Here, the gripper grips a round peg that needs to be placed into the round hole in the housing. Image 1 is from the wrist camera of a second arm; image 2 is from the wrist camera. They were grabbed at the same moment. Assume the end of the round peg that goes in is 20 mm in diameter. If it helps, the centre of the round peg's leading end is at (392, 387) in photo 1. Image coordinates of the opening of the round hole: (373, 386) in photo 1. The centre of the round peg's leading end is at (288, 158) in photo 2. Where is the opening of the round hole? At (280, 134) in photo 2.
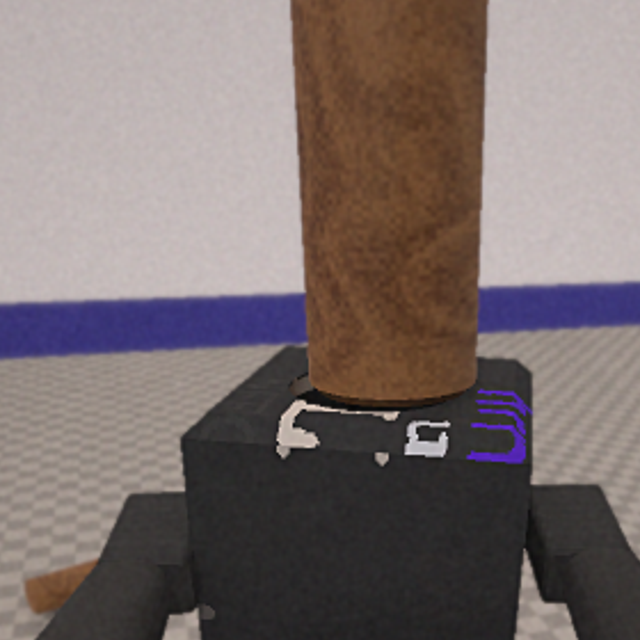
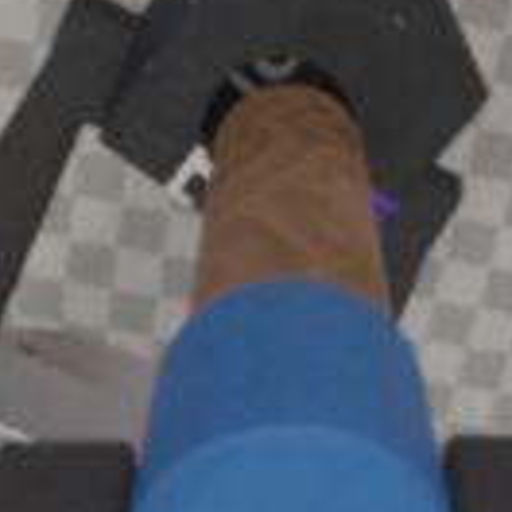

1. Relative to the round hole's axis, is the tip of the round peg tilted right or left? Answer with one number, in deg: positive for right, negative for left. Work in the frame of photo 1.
+1.5
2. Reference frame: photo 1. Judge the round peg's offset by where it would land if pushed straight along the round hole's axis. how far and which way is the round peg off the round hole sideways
2 mm right
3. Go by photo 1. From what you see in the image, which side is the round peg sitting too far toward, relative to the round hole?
The right
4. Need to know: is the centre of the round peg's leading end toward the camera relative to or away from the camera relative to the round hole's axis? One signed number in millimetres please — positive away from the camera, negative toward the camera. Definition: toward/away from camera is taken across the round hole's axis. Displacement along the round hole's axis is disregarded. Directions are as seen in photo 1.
-2
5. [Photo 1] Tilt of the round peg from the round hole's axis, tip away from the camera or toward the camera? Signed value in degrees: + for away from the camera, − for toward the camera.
-2.2
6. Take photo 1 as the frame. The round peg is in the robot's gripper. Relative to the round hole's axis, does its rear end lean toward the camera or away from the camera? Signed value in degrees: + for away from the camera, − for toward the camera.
+2.2
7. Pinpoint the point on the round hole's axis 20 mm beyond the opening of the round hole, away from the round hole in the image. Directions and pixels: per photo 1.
(374, 213)
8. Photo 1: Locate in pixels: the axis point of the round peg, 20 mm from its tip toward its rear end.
(391, 209)
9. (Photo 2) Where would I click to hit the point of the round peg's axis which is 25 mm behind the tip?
(289, 220)
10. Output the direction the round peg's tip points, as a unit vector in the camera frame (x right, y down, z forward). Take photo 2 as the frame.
[-0.05, -0.49, 0.87]
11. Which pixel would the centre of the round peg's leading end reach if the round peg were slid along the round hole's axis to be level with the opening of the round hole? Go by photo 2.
(288, 156)
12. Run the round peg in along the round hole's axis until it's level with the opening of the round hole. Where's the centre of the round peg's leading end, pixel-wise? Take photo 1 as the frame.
(392, 391)
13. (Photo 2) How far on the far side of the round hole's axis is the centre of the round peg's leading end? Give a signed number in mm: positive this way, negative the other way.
+3
